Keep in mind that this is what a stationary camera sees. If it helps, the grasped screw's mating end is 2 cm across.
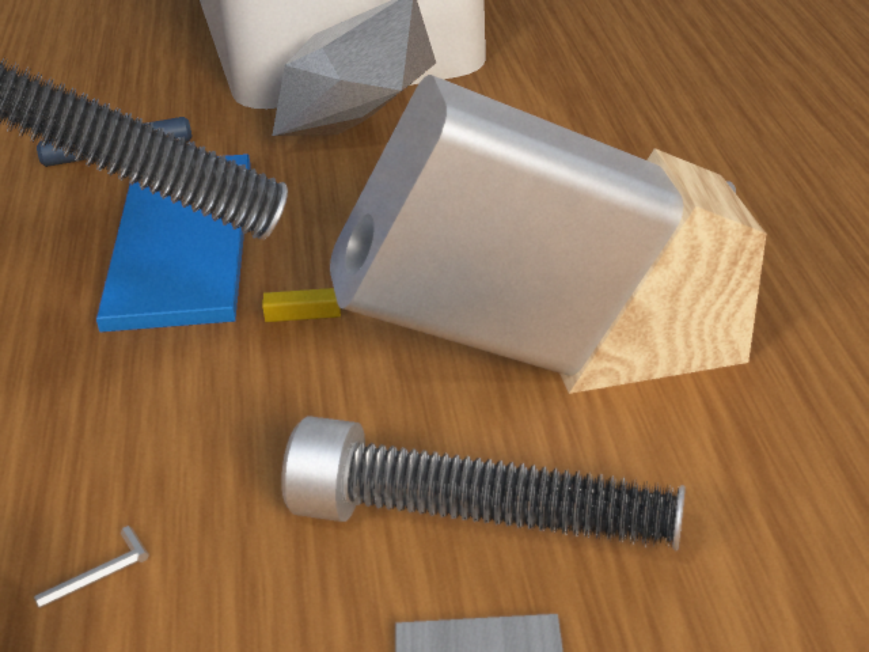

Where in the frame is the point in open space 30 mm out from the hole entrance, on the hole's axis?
(273,216)

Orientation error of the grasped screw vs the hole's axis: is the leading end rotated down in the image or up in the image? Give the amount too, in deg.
Down, 6 degrees

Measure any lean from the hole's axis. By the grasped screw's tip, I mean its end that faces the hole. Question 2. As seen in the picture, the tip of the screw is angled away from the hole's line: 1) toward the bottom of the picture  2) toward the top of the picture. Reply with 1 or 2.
1

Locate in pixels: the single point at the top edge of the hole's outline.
(369,214)

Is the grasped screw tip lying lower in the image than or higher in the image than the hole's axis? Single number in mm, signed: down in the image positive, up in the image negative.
-1.4

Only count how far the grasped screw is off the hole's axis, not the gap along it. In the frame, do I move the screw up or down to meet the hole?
down

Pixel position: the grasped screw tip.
(274,212)

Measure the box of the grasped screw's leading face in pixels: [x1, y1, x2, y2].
[261, 185, 287, 239]

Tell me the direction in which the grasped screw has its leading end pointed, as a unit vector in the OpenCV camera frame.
[0.85, 0.36, 0.39]

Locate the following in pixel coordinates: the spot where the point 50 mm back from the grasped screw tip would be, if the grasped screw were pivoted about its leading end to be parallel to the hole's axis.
(117,161)

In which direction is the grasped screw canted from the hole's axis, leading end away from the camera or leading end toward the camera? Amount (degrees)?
Toward, 2 degrees

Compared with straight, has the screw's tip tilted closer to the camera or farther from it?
Closer to the camera.

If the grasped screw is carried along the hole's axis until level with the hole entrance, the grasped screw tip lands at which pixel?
(361,240)

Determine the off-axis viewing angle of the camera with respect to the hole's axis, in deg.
70 degrees

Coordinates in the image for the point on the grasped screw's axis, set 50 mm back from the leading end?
(122,145)

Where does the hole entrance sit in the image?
(359,244)
